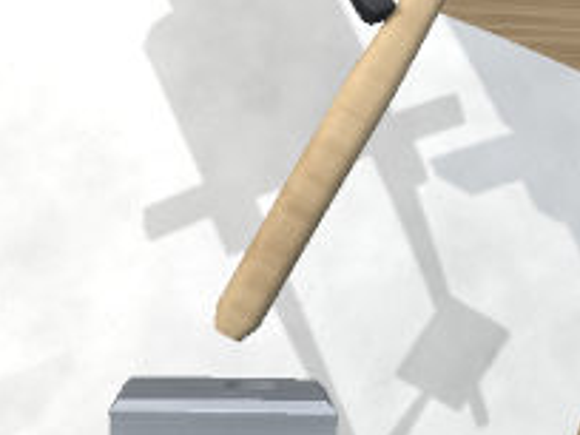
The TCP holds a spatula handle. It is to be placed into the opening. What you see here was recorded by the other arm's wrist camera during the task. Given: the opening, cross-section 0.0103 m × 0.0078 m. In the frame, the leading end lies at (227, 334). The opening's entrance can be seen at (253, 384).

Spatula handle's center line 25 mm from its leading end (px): (293, 218)
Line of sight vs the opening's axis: 77°
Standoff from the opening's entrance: 8 mm
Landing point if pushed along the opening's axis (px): (226, 378)
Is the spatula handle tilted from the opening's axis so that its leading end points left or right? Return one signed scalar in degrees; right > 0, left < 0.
-28
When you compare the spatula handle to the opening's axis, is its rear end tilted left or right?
Right
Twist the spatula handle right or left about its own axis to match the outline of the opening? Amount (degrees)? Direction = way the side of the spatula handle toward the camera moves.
Hard to tell from this view: somewhere between 6° left and 22° right. I'd look again from closer, or from another side.
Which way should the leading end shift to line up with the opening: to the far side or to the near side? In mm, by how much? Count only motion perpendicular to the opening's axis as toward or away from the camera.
Can't tell exactly from this view: somewhere between 7 mm to the near side and 4 mm to the far side. A closer look or another angle would help.
